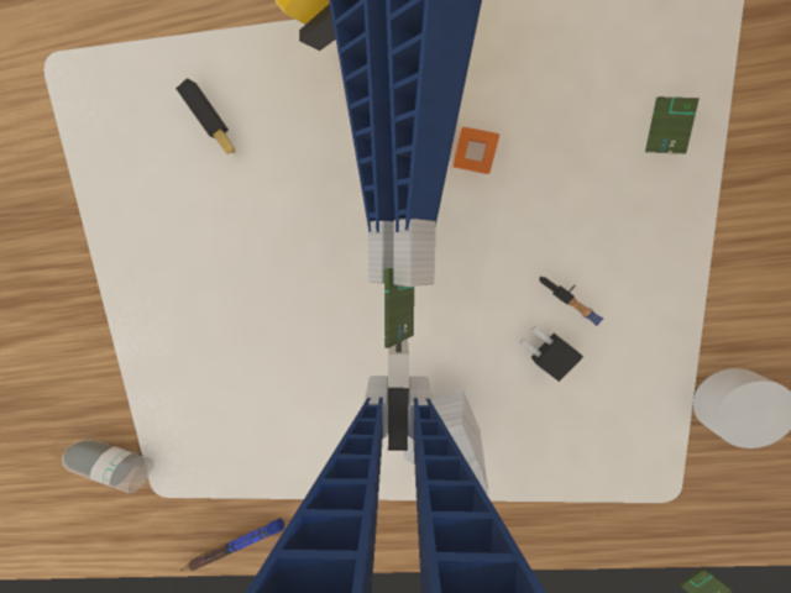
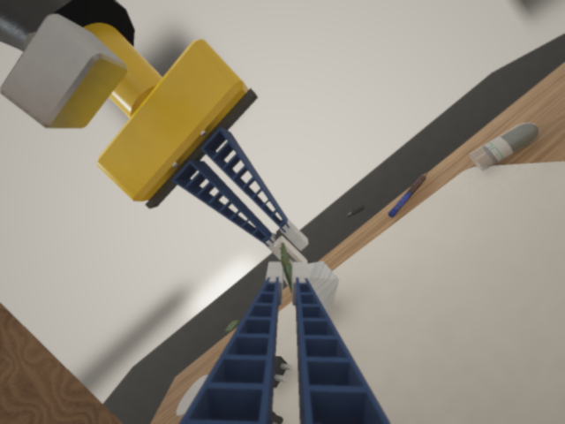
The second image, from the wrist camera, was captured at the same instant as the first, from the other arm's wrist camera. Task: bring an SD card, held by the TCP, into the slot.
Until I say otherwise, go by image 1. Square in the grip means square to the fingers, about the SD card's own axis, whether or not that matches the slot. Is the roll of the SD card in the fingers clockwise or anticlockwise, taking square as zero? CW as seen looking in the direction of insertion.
anticlockwise
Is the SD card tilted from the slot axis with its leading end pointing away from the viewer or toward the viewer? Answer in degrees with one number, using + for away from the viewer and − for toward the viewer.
0
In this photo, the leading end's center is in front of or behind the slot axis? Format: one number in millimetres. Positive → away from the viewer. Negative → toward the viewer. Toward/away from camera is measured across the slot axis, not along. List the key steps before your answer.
Image 1: leading end at x=400, y=341, slot at x=398, y=344
Image 2: leading end at x=287, y=256, slot at x=291, y=258
Let g be the gap along the axis, d the offset away from image 1's camera, and s the offset to the right in image 1
s ≈ 0.6 mm
In image 1 it looks 1.3 mm out along the axis: 0.96 g + 0.26 d = 1.3
In image 2 it looks -3.0 mm across the axis (right is positive): 0.66 d - 0.75 s = -3.0
Solving: g = 2.4 mm, d = -3.9 mm
Answer: -3.9
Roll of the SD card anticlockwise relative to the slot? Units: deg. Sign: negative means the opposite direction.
-27
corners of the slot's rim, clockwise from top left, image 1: x=396, y=337, x=401, y=337, x=402, y=352, x=395, y=352
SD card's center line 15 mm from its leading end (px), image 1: x=400, y=307
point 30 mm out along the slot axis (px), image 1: x=399, y=277
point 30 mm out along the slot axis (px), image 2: x=291, y=277
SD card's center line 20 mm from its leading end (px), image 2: x=287, y=268
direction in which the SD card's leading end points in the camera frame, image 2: [0.01, -0.24, 0.97]
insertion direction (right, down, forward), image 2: [0.02, -0.25, 0.97]
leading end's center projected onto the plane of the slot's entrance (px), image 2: x=287, y=255
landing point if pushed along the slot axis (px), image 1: x=400, y=346
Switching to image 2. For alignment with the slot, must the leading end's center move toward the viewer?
no
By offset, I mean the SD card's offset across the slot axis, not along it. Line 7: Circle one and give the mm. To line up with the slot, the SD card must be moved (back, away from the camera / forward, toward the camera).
Back, away from the camera, 2.5 mm
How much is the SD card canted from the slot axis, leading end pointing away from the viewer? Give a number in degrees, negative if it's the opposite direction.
0
